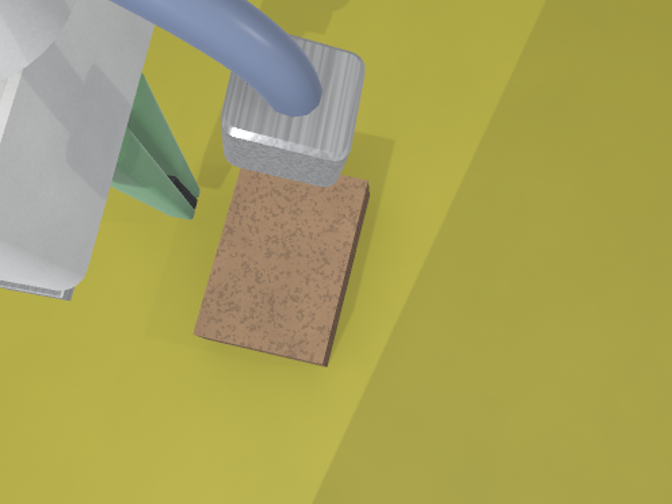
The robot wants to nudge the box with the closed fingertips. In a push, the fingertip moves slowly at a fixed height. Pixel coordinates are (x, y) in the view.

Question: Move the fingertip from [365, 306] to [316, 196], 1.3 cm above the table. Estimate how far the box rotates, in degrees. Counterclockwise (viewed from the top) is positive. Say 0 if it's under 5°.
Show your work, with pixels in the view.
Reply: In the view, it goes mostly up.
The center of mass is at [286, 261].
The push's line passes right of the center of mass.
Pushing up, right of the center of mass, turns it counterclockwise.
Answer: 26
